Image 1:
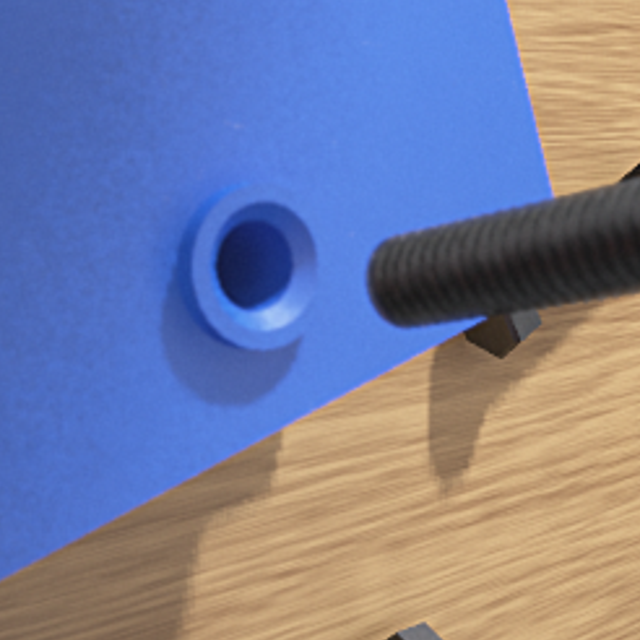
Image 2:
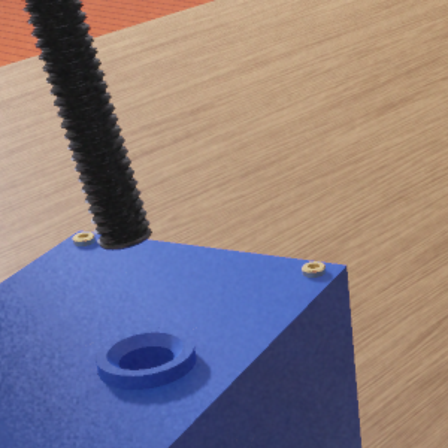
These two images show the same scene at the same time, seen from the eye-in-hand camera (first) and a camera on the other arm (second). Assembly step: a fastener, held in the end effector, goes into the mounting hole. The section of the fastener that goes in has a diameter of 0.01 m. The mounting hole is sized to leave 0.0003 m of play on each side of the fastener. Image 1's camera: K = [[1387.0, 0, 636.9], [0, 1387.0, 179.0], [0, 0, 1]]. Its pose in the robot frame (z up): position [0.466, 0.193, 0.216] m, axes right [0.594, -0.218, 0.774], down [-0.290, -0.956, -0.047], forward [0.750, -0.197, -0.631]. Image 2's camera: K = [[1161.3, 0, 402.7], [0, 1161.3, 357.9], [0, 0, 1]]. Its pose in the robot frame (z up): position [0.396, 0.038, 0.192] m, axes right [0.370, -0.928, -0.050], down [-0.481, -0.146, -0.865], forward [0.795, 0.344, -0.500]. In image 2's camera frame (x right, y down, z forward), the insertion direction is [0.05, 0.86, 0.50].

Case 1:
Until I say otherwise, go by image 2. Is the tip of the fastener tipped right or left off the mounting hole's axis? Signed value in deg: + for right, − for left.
6
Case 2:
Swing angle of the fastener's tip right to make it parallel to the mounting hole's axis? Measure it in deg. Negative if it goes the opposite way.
-6
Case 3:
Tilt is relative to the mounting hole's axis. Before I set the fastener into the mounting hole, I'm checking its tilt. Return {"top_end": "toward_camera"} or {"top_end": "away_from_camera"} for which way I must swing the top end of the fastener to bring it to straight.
{"top_end": "toward_camera"}
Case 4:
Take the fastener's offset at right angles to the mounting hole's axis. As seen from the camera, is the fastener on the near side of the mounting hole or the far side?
near
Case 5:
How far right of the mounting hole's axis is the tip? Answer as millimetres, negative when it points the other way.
0.4
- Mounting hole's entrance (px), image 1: (265, 265)
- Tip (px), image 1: (402, 282)
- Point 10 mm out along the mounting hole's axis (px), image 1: (321, 264)
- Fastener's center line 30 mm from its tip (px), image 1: (614, 241)
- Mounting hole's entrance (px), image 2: (145, 350)
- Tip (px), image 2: (126, 240)
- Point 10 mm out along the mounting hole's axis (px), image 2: (136, 304)
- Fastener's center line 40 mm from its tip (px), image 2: (57, 18)
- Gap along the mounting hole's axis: 24.1 mm
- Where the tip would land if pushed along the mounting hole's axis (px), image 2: (147, 355)
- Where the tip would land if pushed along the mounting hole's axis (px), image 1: (259, 282)
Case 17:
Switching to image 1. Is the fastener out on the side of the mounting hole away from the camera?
No
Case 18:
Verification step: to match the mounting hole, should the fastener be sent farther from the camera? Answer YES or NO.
YES
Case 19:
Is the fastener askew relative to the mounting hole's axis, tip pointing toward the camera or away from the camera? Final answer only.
Away
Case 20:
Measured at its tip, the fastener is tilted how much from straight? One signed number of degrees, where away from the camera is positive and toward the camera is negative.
+3°
